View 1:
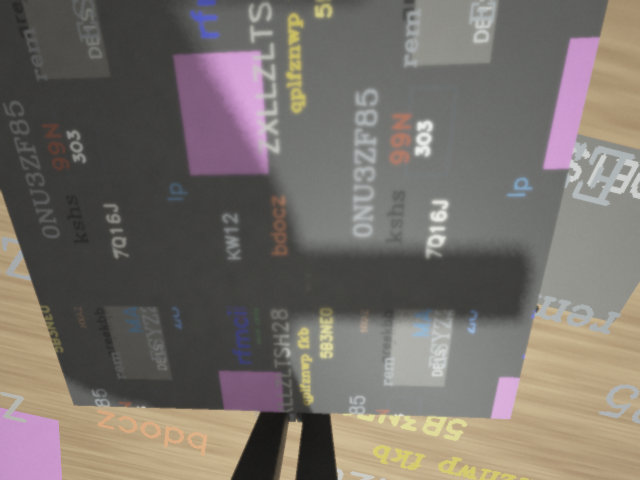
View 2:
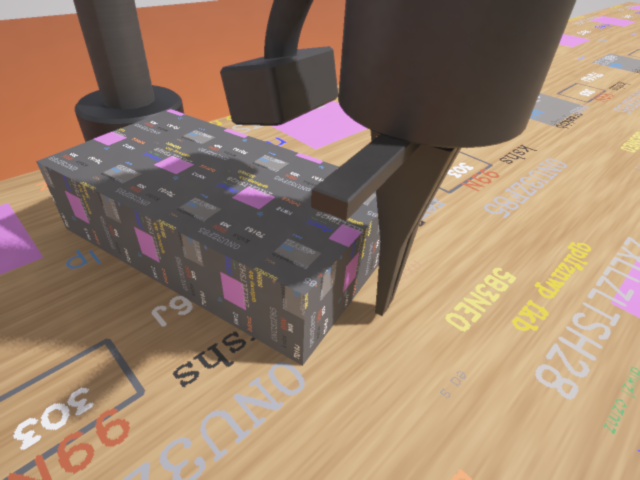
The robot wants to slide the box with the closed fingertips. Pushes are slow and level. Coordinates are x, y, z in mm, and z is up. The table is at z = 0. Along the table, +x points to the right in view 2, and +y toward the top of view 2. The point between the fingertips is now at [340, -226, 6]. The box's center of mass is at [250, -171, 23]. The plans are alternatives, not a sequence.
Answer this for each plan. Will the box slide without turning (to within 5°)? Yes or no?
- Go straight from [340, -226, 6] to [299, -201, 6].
Yes
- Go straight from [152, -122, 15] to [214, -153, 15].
Yes
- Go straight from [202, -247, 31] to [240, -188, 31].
Yes
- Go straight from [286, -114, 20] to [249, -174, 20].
Yes
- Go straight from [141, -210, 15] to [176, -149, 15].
No
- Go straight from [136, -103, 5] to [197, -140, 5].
Yes
